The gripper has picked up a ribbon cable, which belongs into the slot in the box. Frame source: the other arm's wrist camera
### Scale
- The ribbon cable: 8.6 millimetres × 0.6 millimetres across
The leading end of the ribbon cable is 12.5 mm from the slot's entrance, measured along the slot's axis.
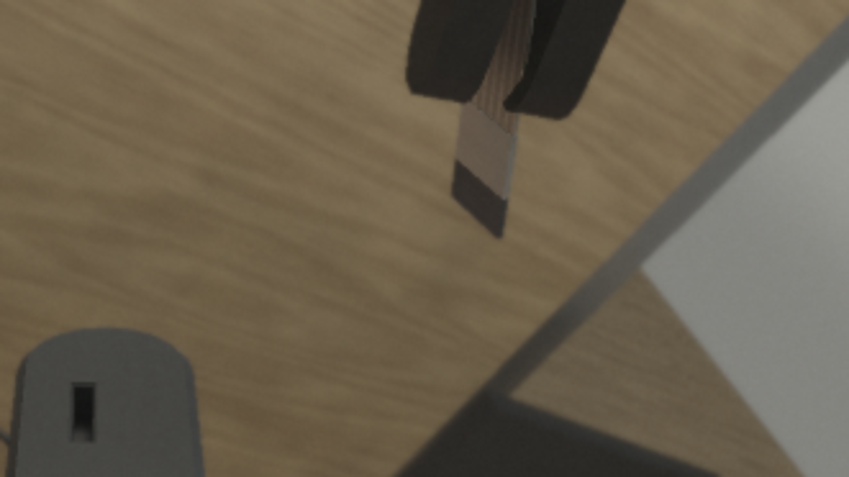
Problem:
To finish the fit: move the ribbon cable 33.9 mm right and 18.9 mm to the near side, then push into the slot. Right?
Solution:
Not yet. That move goes the wrong way. Swing the ribbon cable's tail end 2° right and 7° to the far side, pivoting on its tip. Twist it 18° clockwise, as seen from its tail end. Move the ribbon cable 33.9 mm left and 18.9 mm to the near side. Then push it straight in.
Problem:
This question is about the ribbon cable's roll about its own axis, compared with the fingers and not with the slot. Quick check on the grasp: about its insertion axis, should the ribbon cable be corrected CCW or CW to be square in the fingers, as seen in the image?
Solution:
CW
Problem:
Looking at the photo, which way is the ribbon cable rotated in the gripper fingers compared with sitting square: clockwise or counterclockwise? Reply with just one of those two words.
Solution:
counterclockwise
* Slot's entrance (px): (82, 411)
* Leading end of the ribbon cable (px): (476, 216)
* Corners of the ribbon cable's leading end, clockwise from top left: (450, 196), (456, 194), (503, 238), (497, 239)
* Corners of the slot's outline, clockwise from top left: (73, 383), (93, 383), (92, 440), (71, 440)
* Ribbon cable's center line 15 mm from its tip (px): (496, 59)
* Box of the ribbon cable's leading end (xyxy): [450, 194, 503, 239]
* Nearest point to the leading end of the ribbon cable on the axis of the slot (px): (81, 282)
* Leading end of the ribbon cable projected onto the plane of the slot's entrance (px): (456, 338)
